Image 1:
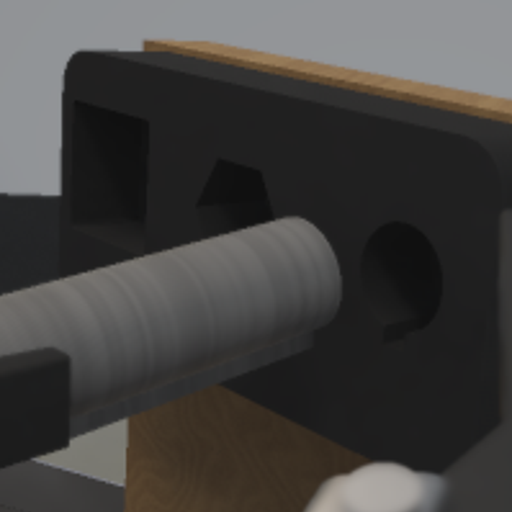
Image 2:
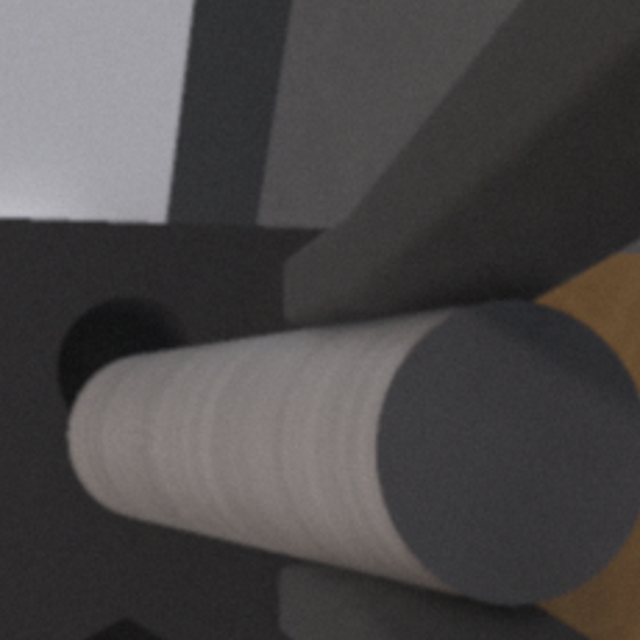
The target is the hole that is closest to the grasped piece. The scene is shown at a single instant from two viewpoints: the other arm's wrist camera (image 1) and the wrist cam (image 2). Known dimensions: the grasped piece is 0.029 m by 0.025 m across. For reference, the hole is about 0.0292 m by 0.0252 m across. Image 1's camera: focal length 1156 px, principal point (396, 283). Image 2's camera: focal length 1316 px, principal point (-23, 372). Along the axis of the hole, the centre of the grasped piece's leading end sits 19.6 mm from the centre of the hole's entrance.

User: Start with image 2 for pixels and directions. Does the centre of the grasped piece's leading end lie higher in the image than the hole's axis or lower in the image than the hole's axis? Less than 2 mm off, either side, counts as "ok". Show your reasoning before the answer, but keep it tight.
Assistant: Tip at (147, 436), hole at (130, 370)
Gap along the axis ≈ 19.6 mm
Pushed straight in, it lands at (125, 436)
Its miss has a component of 65.8 px toward the bottom of the picture
Scale that way ≈ 5.92 px/mm
Offset = 65.8 / 5.92 = 11.1 mm
Answer: lower
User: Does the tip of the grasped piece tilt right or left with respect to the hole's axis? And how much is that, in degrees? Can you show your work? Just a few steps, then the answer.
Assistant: Tip at (147, 436)
50 mm back along its center line: (282, 442)
If it were straight, that would be at (229, 437)
The difference has a component of 53.8 px right
At about 8.48 px/mm, that's 53.8 / 8.48 = 6.3 mm
Its rear end leans asin(6.3 / 50) = 7° that way, so its tip points left
Answer: 7° left
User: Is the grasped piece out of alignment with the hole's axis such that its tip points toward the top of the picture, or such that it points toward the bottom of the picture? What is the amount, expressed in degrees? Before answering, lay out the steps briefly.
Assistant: Tip at (147, 436)
50 mm back along its center line: (282, 442)
If it were straight, that would be at (229, 437)
The difference has a component of 4.7 px toward the bottom of the picture
At about 8.62 px/mm, that's 4.7 / 8.62 = 0.5 mm
Its rear end leans asin(0.5 / 50) = 1° that way, so its tip points toward the top of the picture
Answer: 1° up
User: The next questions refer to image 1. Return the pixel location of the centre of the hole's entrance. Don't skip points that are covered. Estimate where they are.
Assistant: (400, 277)
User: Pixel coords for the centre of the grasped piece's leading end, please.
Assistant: (301, 273)
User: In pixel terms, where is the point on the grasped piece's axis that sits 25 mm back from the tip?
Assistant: (209, 302)
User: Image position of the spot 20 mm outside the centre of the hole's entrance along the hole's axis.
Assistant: (335, 289)
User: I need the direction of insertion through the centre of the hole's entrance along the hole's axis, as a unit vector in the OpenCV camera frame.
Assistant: [0.69, -0.13, 0.72]
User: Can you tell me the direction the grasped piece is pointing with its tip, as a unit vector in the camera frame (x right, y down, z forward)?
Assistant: [0.70, -0.25, 0.67]
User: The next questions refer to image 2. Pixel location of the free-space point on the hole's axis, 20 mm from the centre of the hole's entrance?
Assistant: (153, 364)
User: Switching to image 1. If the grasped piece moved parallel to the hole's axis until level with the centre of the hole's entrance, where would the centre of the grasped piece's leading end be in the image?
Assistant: (365, 262)
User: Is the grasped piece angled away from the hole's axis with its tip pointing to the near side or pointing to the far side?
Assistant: near side
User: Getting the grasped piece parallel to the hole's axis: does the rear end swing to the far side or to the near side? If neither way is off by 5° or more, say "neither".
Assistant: neither
